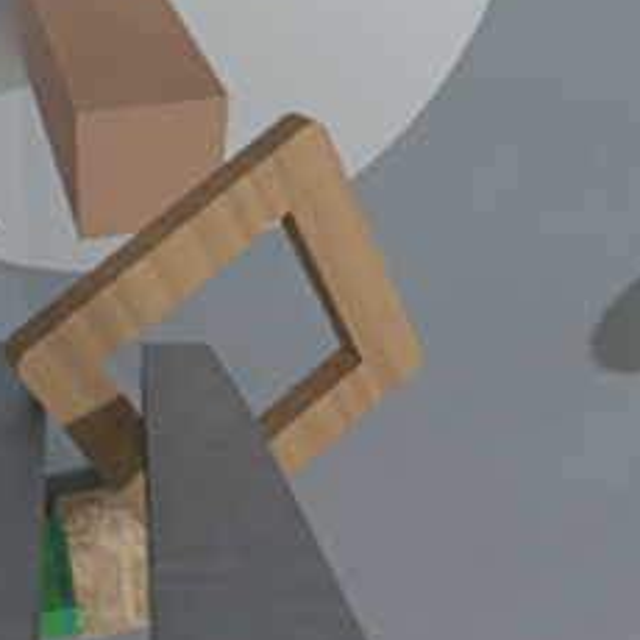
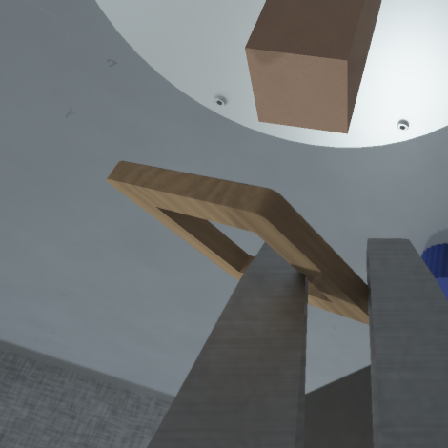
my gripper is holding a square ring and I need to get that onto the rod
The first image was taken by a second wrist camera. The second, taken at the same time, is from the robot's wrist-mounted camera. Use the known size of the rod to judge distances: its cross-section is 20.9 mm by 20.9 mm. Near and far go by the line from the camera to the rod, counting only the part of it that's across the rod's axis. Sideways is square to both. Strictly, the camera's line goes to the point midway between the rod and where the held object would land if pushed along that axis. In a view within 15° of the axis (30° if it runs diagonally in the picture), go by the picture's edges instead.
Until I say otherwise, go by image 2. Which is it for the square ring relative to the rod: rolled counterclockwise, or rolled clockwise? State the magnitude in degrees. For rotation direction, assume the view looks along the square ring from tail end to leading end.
Counterclockwise, 25°
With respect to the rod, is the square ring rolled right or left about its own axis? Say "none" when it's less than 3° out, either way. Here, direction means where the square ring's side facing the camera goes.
Left
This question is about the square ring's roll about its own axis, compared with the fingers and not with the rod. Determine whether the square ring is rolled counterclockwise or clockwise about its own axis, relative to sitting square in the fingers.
Counterclockwise
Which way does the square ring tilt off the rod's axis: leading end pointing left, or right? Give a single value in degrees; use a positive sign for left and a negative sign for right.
-11
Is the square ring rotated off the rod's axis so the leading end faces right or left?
Right
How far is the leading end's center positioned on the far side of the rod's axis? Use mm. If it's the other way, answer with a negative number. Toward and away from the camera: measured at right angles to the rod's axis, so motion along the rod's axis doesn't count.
0
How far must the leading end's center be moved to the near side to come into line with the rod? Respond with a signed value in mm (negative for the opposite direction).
0
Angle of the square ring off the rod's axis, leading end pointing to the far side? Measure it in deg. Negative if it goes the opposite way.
-15
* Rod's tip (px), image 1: (152, 171)
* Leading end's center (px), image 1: (223, 345)
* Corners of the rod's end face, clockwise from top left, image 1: (76, 114), (229, 96), (219, 221), (80, 240)
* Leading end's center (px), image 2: (257, 235)
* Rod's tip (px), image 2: (299, 93)
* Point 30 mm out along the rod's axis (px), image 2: (261, 205)
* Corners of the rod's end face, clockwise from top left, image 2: (244, 47), (347, 60), (347, 133), (258, 121)
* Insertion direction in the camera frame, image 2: [0.19, -0.81, 0.56]
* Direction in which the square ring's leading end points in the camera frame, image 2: [0.43, -0.84, 0.34]
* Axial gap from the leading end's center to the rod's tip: 36 mm
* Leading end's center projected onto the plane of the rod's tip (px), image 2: (303, 95)
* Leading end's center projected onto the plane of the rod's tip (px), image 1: (145, 169)
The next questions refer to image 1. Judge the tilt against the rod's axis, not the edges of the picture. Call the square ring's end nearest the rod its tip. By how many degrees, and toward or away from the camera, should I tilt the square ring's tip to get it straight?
5 degrees, toward the camera.
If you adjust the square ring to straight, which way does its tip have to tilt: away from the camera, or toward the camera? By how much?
Toward the camera, 5 degrees
